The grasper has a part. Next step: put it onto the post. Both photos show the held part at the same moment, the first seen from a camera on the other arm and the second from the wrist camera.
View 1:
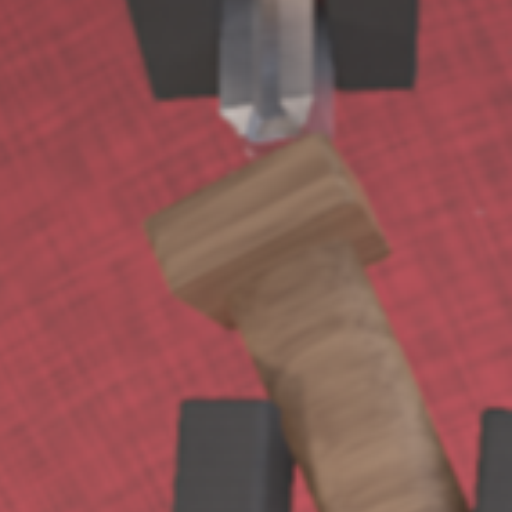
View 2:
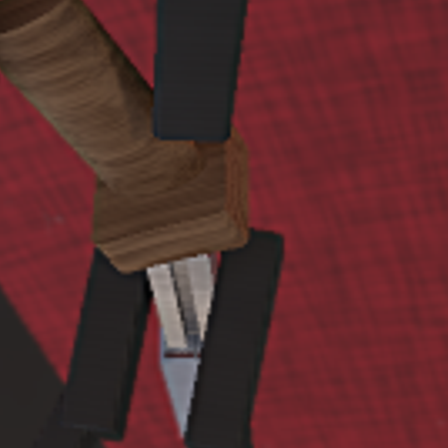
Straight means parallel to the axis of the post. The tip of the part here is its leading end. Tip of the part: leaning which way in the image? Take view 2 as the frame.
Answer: Right
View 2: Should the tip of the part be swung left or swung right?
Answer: It should be swung left.
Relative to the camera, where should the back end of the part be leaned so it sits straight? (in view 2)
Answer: Toward the camera
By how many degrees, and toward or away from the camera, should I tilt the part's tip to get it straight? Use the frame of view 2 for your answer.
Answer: 11 degrees, away from the camera.
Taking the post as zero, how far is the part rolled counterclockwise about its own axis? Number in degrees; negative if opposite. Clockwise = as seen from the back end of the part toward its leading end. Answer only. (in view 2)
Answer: 1
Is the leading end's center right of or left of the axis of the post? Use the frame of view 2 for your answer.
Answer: Right
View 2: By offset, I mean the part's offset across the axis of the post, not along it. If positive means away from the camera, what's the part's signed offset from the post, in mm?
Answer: -1 mm
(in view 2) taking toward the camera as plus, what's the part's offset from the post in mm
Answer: +1 mm
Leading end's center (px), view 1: (257, 203)
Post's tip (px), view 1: (278, 141)
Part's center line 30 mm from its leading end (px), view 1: (375, 468)
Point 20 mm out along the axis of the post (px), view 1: (280, 317)
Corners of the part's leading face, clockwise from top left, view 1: (136, 220), (321, 126), (364, 191), (203, 269)
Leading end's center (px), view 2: (184, 207)
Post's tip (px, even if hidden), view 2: (175, 226)
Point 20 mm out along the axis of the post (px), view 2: (161, 155)
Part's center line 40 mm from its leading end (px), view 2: (30, 25)
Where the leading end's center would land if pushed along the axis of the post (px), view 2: (189, 232)
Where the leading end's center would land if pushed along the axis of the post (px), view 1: (257, 139)
